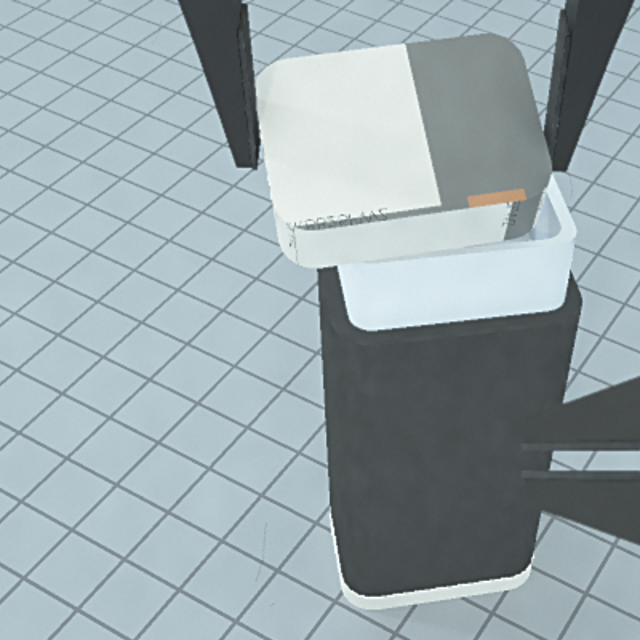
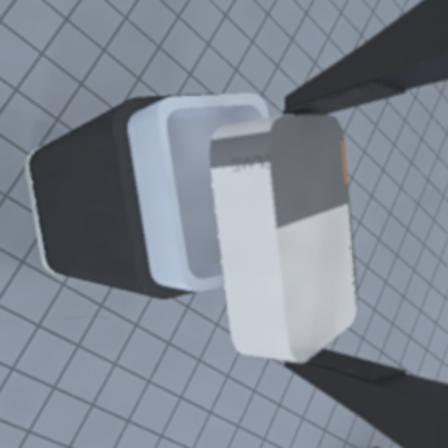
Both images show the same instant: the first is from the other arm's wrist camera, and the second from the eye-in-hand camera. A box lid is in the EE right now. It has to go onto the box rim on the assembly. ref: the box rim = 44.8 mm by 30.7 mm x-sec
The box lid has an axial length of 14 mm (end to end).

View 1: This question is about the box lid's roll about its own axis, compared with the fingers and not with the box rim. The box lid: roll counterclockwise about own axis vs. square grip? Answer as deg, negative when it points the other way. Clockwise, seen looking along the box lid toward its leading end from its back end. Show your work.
Across its leading end, its midline runs from (270, 190) to (526, 154)
Square in the fingers, that would run from (268, 169) to (529, 174)
So it's rolled about 10° counterclockwise
Final answer: 10

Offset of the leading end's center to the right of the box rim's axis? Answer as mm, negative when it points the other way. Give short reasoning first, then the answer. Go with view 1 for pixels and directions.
Leading end at (399, 172), box rim at (451, 203)
Gap along the axis ≈ 9.9 mm
Pushed straight on, it lands at (399, 215)
Its miss has a component of 51.9 px left
Scale that way ≈ 5.11 px/mm
Offset = 51.9 / 5.11 = 10.2 mm
Final answer: -10.2

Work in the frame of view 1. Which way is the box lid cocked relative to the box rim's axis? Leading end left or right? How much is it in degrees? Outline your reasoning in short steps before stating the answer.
Leading end at (399, 172)
10 mm back along its center line: (401, 140)
If it were straight, that would be at (400, 125)
The difference has a component of 1.7 px right
At about 5.57 px/mm, that's 1.7 / 5.57 = 0.3 mm
Its back end leans asin(0.3 / 10) = 2° that way, so its leading end points left
Final answer: Left, 2 deg

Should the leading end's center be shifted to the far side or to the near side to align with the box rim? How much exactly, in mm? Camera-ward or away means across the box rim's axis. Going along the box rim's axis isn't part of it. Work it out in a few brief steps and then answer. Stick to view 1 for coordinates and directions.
View 1: leading end at (399, 172), box rim at (451, 203)
View 2: leading end at (264, 232), box rim at (227, 189)
Let g be the gap along the axis, d the offset away from view 1's camera, and s the offset to the right in view 1
s ≈ -10.2 mm
In view 1 it looks 5.1 mm out along the axis: 0.8 g + 0.6 d + 0.02 s = 5.1
In view 2 it looks 7.2 mm out along the axis: 0.54 g - 0.83 d + 0.17 s = 7.2
Solving: g = 9.9 mm, d = -4.3 mm
Final answer: Far side, 4.3 mm

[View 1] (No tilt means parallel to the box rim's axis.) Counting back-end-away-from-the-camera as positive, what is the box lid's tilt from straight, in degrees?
-22 degrees
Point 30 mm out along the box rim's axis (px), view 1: (460, 63)
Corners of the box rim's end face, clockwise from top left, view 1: (327, 167), (540, 148), (582, 242), (350, 265)
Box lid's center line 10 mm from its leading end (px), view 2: (303, 232)
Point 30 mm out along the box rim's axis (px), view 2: (310, 178)
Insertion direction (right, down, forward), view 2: [-0.54, 0.00, 0.84]
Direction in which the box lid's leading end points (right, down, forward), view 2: [-0.81, 0.01, 0.58]
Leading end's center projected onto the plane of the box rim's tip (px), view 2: (240, 232)
